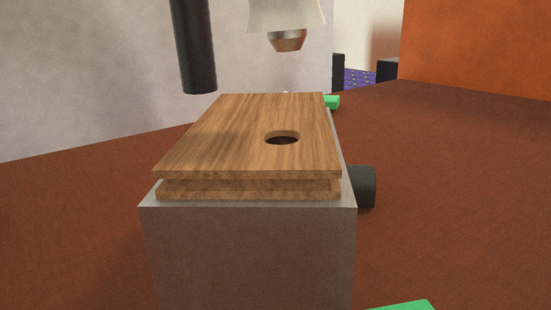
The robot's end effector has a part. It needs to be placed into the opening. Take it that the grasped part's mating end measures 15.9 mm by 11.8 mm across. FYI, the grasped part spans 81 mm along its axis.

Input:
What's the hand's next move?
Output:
Swing the part's top 4° right, pivoting on its bottom. Twist it 5° counterclockwise, as seen from its top. Shift the part 3.1 mm left and 3.2 mm farther from the camera. Then slide it straight in.

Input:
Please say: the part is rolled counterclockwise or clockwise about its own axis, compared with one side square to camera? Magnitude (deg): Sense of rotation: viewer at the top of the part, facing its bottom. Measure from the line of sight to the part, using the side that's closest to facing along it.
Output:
clockwise, 7°
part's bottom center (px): [288, 49]
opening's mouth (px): [281, 136]
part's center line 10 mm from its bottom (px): [286, 16]
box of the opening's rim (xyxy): [263, 129, 298, 144]
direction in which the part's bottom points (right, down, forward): [0.10, 0.92, 0.38]
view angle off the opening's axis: 71°
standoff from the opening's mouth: 29.9 mm
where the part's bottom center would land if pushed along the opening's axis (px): [290, 139]
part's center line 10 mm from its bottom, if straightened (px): [288, 15]
